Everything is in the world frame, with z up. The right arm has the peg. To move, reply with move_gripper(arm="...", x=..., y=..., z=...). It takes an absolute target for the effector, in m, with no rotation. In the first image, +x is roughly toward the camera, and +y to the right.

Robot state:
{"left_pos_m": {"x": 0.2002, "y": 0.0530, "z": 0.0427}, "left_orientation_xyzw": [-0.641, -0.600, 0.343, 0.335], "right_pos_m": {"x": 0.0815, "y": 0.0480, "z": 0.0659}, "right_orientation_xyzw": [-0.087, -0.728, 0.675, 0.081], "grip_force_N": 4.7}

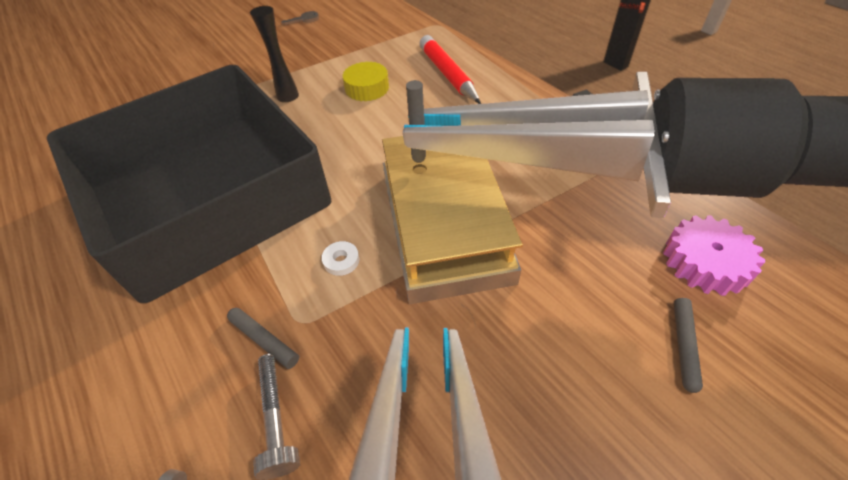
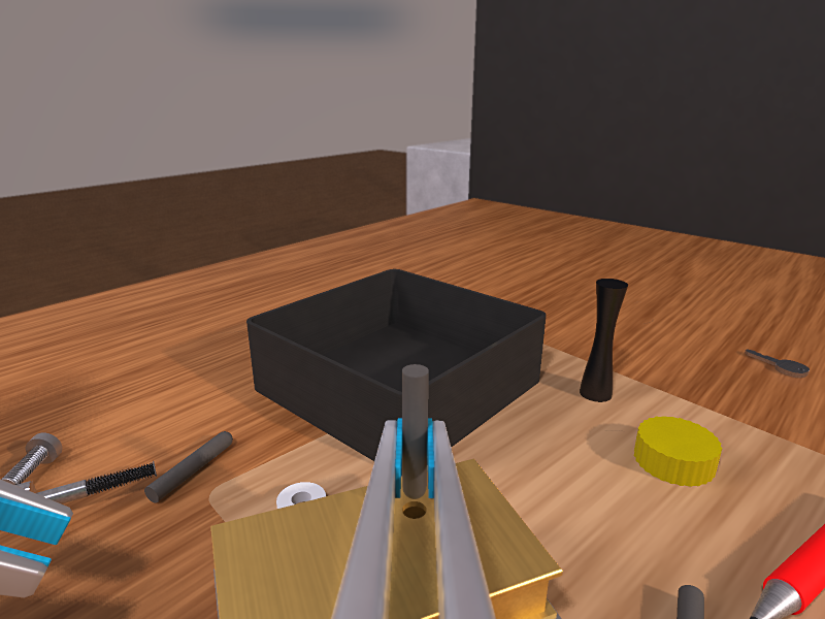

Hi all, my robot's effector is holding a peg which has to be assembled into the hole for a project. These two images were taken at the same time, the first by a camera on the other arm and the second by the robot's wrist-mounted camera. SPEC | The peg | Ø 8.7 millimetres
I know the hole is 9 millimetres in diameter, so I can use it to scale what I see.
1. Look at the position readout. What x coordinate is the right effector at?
0.0815
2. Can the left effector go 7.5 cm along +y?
move_gripper(arm="left", x=0.2002, y=0.1280, z=0.0427)
